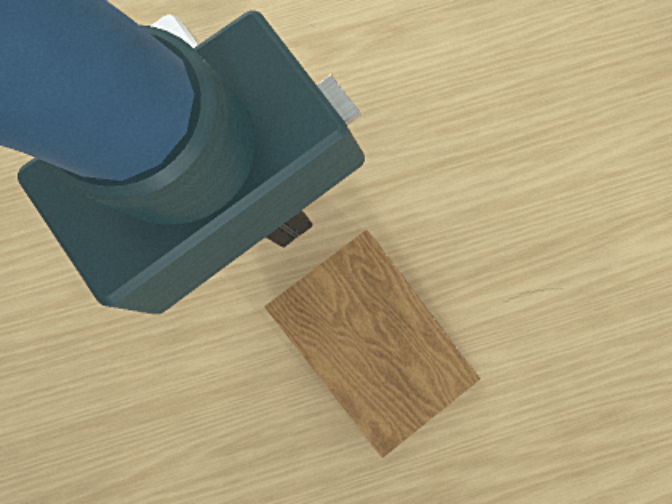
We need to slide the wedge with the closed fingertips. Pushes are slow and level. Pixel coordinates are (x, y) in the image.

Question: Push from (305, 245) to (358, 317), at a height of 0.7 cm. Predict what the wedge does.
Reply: It slides along with almost no turn.
